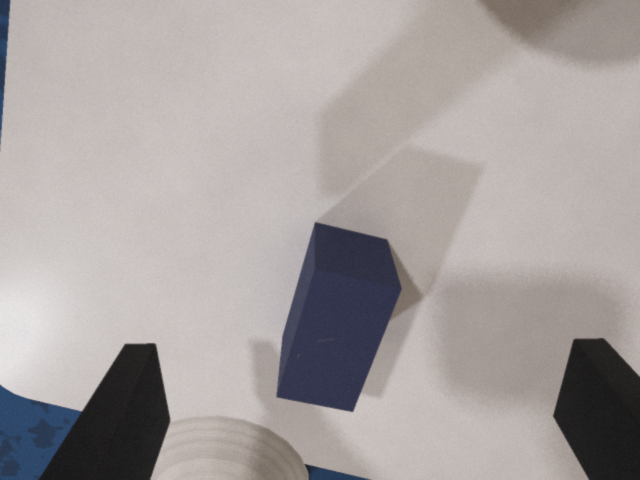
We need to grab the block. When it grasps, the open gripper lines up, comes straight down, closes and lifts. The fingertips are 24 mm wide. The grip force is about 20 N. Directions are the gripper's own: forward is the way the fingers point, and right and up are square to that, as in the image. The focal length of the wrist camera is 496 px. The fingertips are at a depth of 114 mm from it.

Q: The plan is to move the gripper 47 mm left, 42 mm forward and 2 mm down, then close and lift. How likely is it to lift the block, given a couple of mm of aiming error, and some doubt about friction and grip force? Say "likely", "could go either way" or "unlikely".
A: unlikely

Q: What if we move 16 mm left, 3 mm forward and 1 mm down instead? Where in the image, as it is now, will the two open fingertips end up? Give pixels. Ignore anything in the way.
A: (98, 378) and (487, 374)

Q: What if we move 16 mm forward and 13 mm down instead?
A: (187, 379) and (525, 375)
